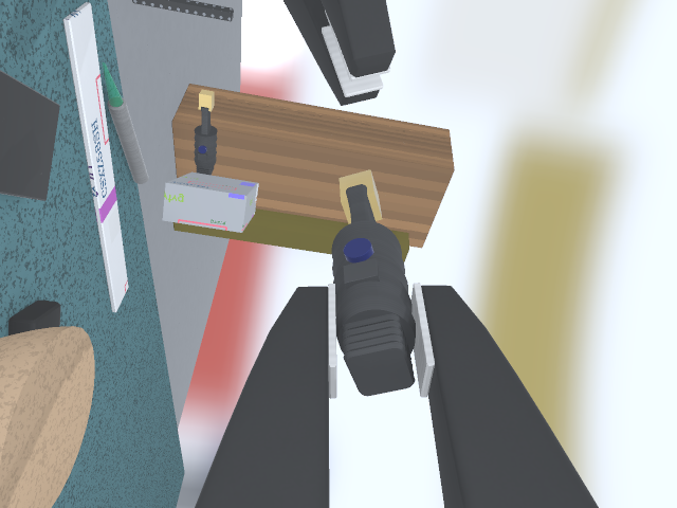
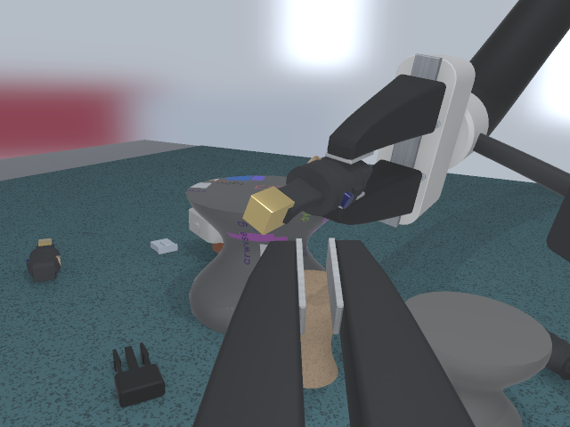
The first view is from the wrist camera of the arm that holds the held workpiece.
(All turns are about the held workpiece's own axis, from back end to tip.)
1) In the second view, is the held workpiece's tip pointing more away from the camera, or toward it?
toward
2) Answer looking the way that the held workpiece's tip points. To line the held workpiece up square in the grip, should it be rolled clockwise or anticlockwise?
clockwise
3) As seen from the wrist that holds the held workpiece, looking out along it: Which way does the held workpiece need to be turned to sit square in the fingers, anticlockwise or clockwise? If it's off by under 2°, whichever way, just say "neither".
clockwise
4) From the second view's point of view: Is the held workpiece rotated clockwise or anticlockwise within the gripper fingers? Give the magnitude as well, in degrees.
clockwise, 17°
